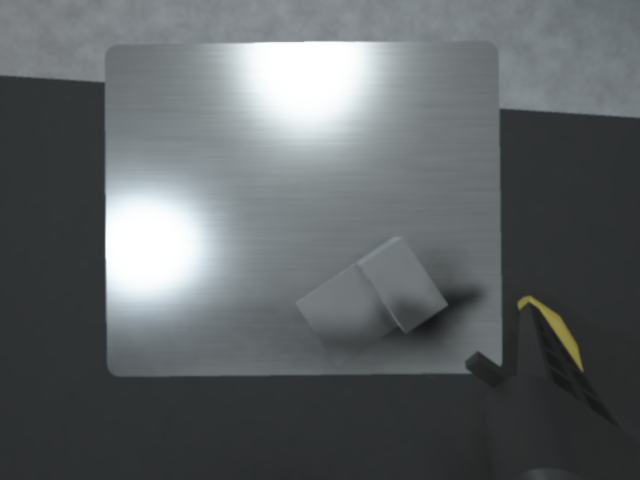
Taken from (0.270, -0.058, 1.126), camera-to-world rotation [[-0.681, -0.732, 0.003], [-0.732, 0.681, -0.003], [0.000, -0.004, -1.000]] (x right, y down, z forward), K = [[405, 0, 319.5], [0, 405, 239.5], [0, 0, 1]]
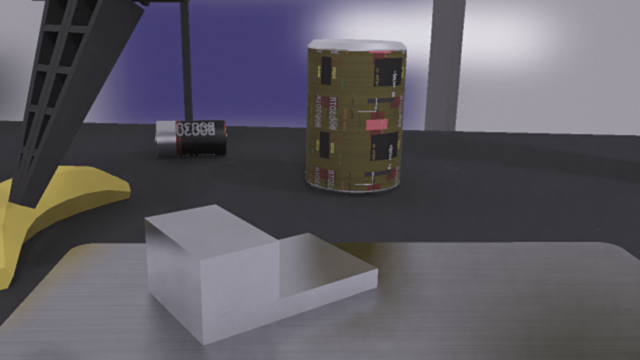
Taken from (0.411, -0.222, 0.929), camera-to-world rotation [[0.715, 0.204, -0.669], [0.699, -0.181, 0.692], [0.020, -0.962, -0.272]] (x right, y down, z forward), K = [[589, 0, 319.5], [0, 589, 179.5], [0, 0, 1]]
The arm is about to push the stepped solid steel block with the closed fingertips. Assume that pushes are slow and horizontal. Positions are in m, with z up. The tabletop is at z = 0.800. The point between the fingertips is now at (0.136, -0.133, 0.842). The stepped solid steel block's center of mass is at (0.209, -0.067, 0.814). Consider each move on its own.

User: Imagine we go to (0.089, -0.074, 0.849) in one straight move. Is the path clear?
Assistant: Yes

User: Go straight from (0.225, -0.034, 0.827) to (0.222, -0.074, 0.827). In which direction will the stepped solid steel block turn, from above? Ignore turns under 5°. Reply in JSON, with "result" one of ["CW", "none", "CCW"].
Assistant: {"result": "CW"}

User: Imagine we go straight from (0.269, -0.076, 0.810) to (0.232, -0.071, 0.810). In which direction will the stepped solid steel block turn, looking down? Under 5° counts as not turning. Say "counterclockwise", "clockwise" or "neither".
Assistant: neither

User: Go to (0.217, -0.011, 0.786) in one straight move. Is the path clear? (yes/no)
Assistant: no

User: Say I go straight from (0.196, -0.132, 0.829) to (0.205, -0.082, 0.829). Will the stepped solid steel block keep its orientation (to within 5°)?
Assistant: Yes.

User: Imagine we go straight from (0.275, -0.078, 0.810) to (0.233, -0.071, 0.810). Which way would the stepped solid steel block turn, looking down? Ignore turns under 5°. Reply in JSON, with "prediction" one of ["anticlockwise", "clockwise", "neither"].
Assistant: {"prediction": "neither"}
